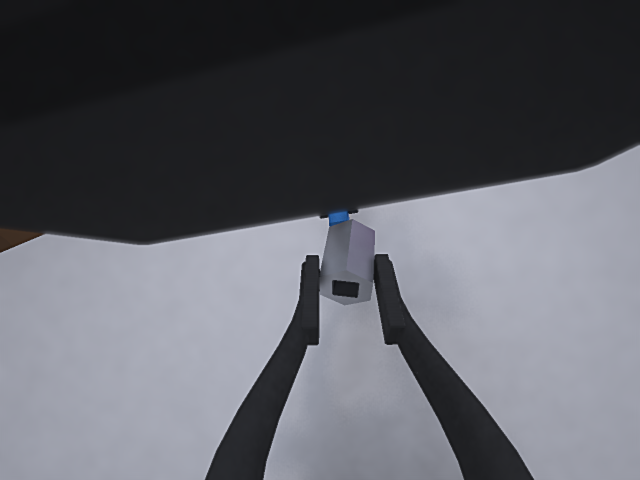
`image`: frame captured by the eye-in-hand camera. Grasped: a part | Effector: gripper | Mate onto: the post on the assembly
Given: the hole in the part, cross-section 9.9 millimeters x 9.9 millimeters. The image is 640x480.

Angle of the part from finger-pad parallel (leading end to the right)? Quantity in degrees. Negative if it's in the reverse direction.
9
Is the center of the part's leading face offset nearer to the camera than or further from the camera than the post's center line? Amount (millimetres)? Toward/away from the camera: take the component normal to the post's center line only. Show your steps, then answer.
Leading end at (351, 237), post at (340, 229)
Gap along the axis ≈ 11.0 mm
Pushed straight on, it lands at (349, 222)
Its miss has a component of 5.9 px nearer to the camera
Scale that way ≈ 1.64 px/mm
Offset = 5.9 / 1.64 = 3.6 mm
So: Nearer, 3.6 mm
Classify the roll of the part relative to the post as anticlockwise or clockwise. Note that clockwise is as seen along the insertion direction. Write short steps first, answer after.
Across its leading end, its midline runs from (329, 235) to (373, 239)
Matched to the post, that would run from (329, 238) to (373, 236)
So it's rolled about 10° clockwise
So: Clockwise
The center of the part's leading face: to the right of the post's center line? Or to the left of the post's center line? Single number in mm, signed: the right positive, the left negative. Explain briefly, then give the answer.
Leading end at (351, 237), post at (340, 229)
Gap along the axis ≈ 11.0 mm
Pushed straight on, it lands at (349, 222)
Its miss has a component of 10.0 px to the right
Scale that way ≈ 2.12 px/mm
Offset = 10.0 / 2.12 = 4.7 mm
So: 4.7
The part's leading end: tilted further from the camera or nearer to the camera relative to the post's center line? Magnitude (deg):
Nearer, 3 degrees
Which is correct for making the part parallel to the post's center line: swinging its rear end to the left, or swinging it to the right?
Right
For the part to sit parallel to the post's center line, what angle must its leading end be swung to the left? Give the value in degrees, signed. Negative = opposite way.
9
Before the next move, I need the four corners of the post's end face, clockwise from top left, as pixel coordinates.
(328, 223), (348, 219), (351, 235), (332, 237)
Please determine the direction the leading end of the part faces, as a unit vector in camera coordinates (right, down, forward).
[0.16, -0.71, 0.69]
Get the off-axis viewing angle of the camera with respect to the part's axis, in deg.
45 degrees
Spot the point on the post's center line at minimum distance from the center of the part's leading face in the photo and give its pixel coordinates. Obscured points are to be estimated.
(341, 244)
